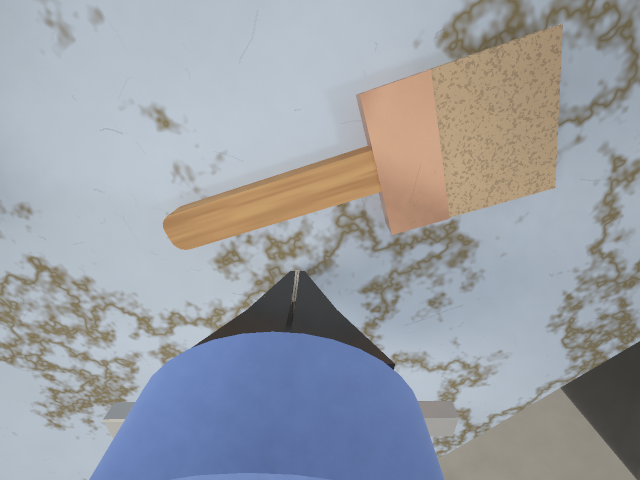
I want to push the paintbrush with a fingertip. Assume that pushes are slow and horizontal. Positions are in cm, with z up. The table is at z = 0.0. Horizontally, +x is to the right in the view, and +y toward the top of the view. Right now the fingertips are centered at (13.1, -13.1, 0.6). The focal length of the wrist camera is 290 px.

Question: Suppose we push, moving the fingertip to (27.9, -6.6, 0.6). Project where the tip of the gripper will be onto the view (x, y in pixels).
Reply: (638, 155)

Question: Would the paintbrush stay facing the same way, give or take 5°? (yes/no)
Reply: yes
